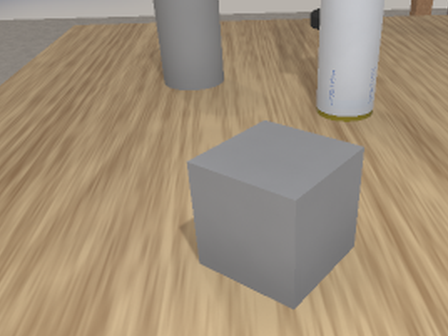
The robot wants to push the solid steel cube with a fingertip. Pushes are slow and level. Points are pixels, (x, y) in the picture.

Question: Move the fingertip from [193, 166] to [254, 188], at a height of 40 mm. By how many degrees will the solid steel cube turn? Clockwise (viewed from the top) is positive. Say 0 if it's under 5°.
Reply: 0
